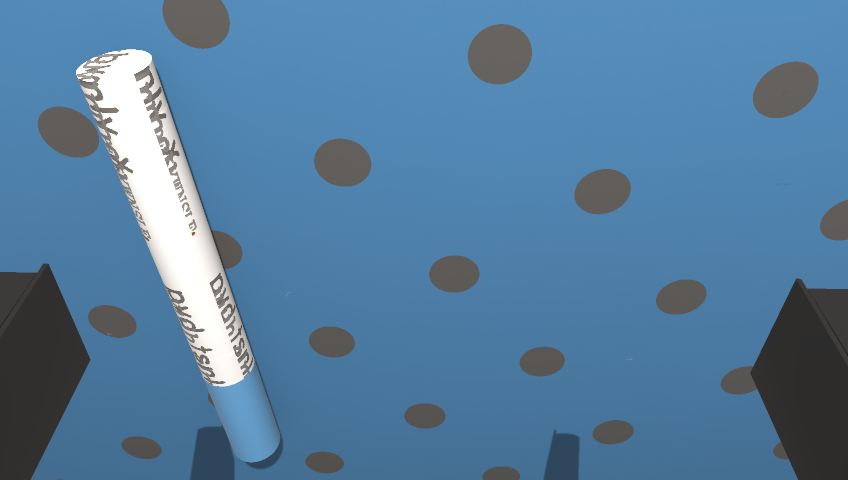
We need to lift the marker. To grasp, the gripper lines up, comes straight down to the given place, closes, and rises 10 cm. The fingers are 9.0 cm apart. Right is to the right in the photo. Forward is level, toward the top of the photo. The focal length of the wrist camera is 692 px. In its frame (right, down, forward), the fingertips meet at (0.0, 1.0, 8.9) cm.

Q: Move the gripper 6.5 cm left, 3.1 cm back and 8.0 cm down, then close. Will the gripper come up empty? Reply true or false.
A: false
